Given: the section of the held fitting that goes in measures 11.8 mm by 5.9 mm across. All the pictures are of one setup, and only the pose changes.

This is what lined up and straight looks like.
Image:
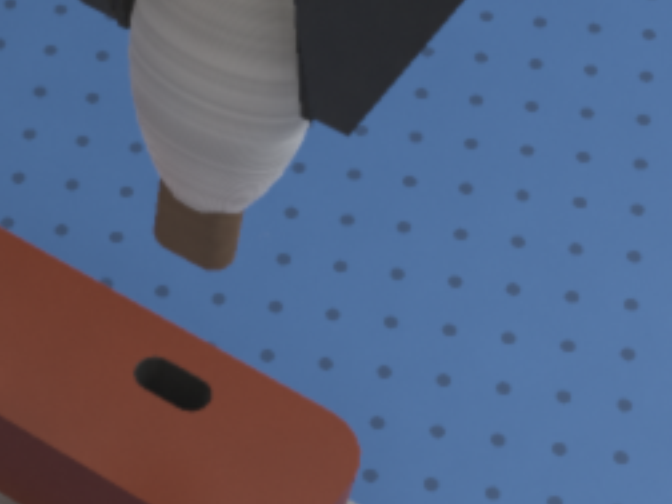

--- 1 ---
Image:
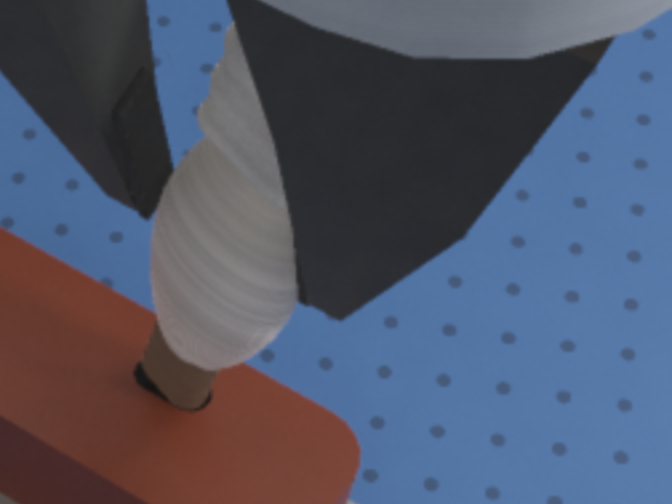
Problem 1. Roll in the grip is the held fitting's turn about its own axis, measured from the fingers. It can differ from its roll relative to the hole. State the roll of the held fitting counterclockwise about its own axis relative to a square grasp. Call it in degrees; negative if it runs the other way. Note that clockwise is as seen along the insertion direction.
-16
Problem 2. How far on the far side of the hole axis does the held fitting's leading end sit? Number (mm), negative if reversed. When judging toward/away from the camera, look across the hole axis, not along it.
-0.1
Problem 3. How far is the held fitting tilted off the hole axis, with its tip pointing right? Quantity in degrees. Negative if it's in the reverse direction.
-9
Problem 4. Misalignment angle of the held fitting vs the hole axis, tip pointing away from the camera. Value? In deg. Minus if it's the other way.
2
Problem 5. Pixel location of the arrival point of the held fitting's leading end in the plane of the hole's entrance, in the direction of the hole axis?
(172, 384)
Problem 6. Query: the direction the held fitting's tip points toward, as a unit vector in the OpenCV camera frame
[-0.19, 0.45, 0.87]
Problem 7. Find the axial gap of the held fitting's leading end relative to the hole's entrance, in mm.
1.0

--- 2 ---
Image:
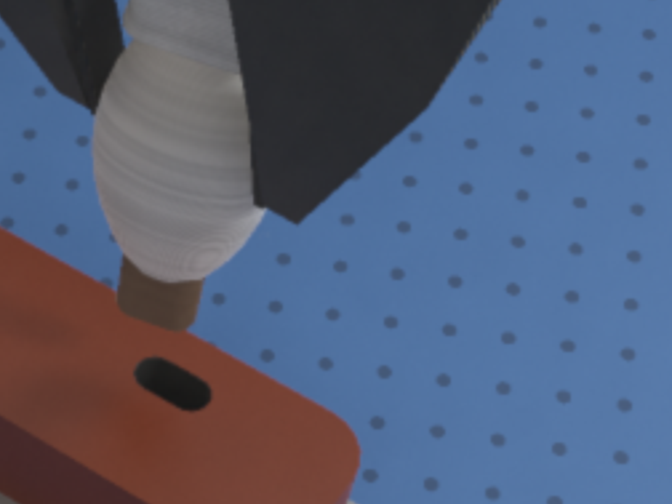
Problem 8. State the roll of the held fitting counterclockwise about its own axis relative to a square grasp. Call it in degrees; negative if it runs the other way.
13
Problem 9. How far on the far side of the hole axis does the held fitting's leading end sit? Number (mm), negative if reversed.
2.4
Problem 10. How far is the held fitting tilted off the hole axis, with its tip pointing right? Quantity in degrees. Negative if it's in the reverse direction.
-2
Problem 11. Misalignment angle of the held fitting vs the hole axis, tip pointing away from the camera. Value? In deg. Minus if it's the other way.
0
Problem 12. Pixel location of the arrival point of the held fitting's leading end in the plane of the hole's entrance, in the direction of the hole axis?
(148, 367)
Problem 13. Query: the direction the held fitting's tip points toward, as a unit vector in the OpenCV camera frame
[-0.08, 0.50, 0.86]
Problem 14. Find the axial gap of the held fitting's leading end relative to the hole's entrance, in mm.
13.2

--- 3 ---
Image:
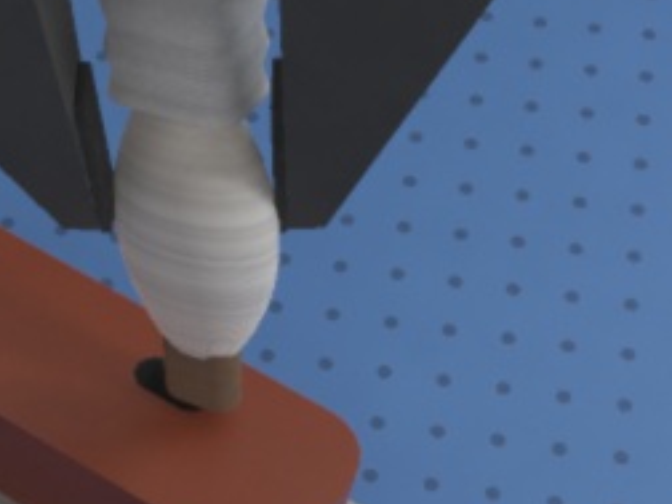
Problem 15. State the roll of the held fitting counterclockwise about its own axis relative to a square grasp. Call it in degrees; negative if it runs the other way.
-26
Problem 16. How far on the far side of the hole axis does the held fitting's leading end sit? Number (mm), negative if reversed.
-2.5
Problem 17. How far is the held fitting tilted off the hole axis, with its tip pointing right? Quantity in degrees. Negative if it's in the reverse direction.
10
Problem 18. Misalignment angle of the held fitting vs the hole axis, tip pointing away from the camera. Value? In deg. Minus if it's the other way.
-8
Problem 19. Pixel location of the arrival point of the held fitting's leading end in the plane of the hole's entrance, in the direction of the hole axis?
(202, 402)
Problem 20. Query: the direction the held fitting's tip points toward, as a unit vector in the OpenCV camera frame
[0.10, 0.65, 0.76]
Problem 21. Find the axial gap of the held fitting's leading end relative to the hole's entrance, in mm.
2.2
